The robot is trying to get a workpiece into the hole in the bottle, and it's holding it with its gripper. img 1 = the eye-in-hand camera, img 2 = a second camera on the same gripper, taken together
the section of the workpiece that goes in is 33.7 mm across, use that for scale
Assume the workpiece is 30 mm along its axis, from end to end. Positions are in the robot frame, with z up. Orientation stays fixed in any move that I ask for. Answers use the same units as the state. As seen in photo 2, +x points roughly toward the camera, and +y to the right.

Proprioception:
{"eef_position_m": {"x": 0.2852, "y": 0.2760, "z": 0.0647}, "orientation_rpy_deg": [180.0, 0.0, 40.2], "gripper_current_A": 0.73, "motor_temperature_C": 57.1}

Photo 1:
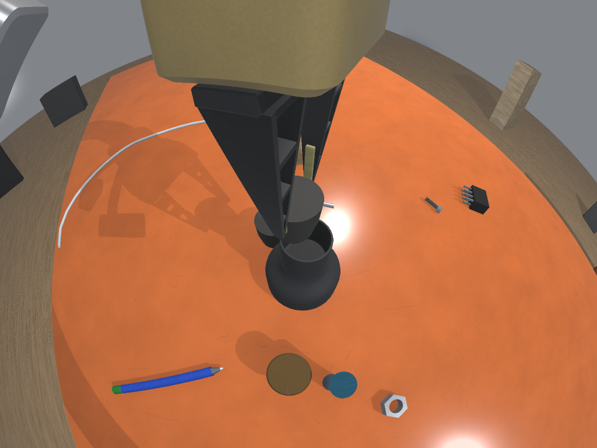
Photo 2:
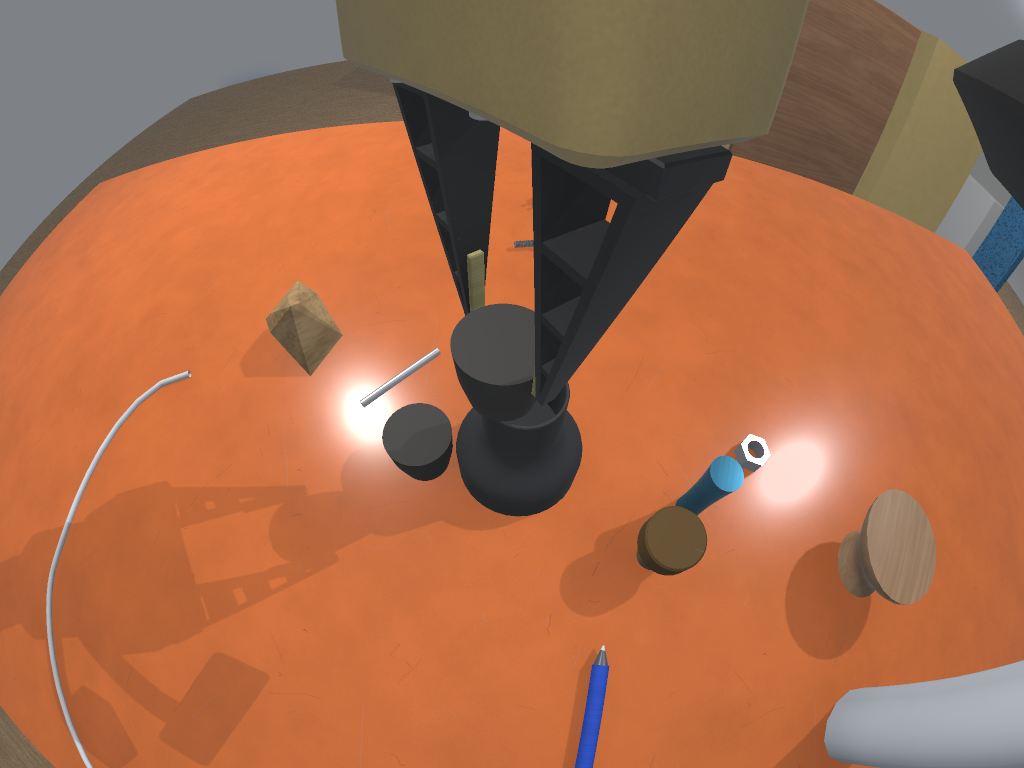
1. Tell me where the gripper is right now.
{"x": 0.2852, "y": 0.2760, "z": 0.0647}
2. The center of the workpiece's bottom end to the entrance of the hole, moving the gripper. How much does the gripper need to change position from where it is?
{"x": -0.0062, "y": 0.0087, "z": -0.0065}
